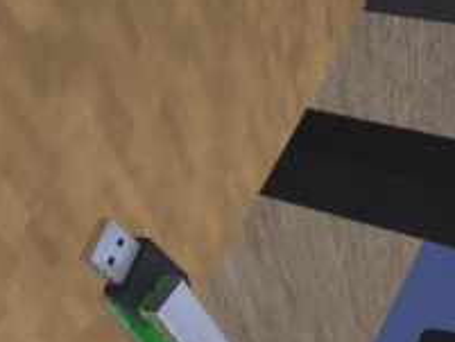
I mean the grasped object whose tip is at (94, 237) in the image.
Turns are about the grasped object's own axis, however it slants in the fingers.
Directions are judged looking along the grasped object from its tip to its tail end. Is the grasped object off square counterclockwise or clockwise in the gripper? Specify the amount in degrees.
Counterclockwise, 4 deg
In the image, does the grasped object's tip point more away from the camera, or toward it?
Toward
